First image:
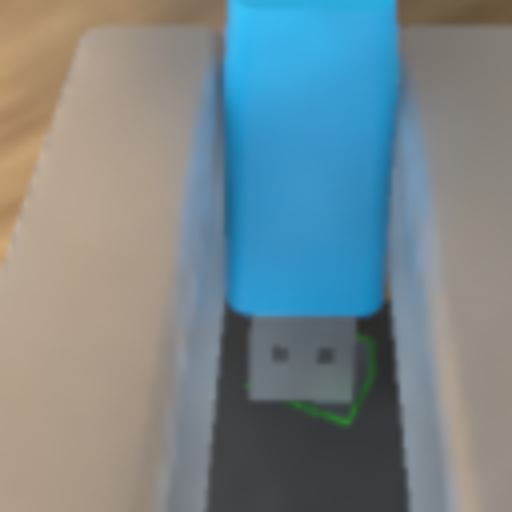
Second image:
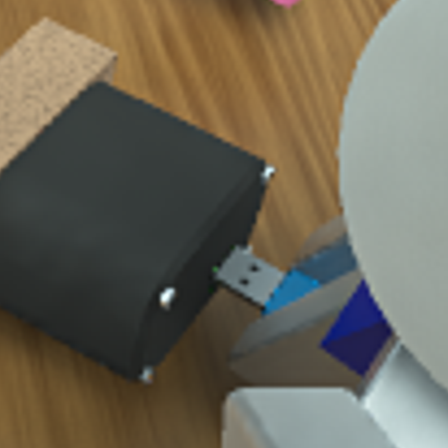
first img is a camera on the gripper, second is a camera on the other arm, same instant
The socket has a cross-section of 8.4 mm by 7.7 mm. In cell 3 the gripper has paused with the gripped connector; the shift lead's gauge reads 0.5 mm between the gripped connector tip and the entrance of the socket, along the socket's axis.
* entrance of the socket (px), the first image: [318, 366]
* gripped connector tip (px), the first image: [301, 363]
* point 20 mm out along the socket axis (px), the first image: [307, 184]
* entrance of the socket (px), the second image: [220, 271]
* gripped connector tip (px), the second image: [225, 266]
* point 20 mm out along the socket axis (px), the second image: [309, 318]
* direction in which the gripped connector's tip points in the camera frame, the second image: [-0.76, -0.47, 0.46]
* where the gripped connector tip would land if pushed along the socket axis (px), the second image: [223, 265]
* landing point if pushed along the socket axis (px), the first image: [301, 368]
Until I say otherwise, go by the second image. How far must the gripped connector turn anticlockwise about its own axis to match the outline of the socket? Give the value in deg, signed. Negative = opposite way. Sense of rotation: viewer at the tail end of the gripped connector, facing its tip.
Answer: -25
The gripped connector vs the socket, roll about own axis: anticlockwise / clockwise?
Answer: anticlockwise
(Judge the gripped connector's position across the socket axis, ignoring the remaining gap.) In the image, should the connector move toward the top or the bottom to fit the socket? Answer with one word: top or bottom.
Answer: bottom
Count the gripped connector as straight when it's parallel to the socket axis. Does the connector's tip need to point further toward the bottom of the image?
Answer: Yes
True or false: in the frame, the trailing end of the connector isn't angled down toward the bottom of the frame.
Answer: False
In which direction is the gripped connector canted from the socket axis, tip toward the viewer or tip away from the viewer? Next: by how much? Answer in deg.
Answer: 3° away
